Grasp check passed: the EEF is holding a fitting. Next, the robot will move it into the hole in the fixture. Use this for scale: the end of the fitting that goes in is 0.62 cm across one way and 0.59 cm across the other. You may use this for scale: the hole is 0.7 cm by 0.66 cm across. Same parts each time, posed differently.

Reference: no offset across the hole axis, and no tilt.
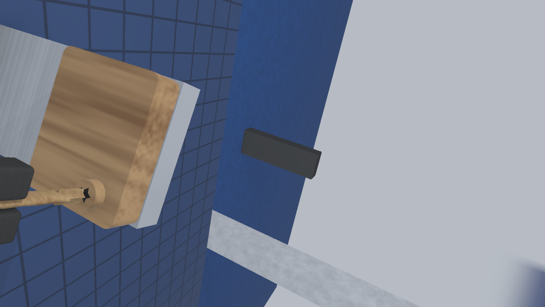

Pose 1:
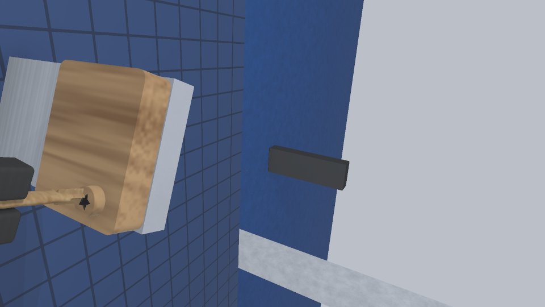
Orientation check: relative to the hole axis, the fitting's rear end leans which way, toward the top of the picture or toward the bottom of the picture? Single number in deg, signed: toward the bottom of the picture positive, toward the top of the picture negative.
1
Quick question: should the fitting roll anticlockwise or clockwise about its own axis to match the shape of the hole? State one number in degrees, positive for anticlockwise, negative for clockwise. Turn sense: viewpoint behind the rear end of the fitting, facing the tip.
5
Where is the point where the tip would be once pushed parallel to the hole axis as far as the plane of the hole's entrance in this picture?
x=81, y=194
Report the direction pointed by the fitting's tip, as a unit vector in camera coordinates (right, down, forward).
[0.33, 0.06, 0.94]

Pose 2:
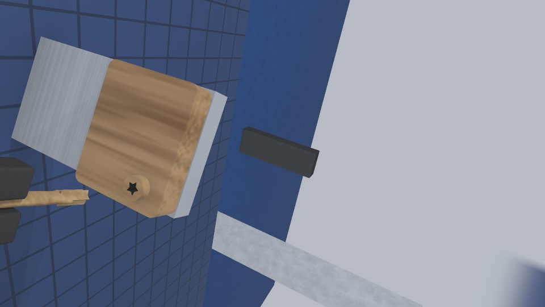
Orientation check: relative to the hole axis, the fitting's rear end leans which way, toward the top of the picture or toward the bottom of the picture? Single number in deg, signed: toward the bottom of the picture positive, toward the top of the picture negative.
-2
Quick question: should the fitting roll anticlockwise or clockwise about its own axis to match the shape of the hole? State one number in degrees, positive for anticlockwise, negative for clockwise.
1
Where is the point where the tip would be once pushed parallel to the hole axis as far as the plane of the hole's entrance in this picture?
x=131, y=192
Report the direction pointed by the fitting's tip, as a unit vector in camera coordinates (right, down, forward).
[0.43, 0.08, 0.90]

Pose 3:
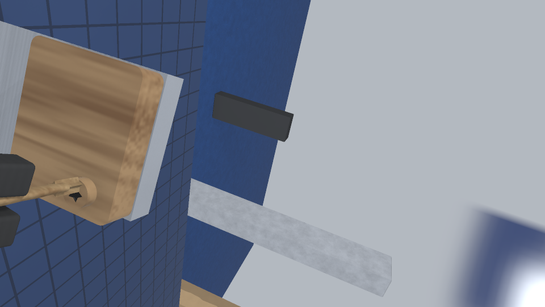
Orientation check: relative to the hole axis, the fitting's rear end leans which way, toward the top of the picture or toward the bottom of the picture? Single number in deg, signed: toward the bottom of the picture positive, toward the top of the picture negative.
0
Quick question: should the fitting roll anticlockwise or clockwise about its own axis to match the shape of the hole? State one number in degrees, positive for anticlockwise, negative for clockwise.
-20
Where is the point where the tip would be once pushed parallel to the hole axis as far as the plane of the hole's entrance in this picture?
x=77, y=184
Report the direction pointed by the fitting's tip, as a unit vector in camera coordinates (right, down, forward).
[0.24, -0.07, 0.97]

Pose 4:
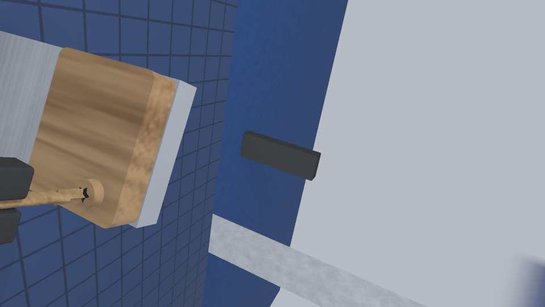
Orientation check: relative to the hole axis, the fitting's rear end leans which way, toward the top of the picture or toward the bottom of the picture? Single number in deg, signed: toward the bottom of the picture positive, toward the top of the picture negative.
0
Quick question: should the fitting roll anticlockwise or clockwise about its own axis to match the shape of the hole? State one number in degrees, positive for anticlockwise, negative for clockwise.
0
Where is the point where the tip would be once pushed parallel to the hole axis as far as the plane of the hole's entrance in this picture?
x=83, y=194
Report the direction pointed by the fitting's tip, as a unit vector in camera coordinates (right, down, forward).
[0.32, 0.06, 0.95]

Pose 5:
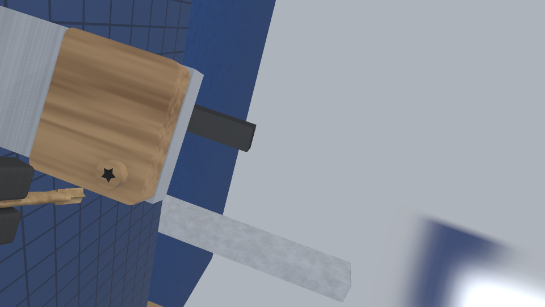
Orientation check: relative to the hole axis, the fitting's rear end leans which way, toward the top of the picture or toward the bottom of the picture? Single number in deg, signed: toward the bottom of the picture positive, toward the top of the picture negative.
-7
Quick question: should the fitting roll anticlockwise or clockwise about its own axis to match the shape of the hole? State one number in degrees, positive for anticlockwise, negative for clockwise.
-10
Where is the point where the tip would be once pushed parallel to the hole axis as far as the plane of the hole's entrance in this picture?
x=98, y=190
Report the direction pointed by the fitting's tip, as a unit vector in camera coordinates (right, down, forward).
[0.33, 0.06, 0.94]

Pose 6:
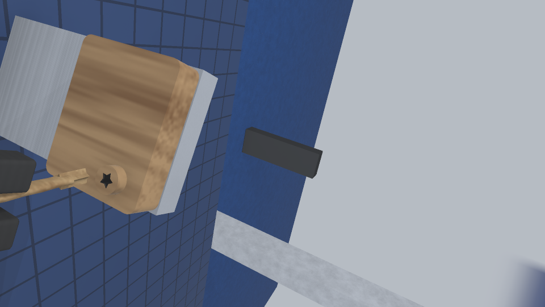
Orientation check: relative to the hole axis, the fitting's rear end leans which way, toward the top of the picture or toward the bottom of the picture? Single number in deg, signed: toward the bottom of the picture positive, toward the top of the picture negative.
12
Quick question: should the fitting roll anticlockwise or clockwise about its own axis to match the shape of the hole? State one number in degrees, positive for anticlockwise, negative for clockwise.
-14
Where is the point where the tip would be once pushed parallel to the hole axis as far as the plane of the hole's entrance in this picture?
x=97, y=175
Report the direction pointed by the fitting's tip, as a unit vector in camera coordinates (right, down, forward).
[0.39, -0.16, 0.91]
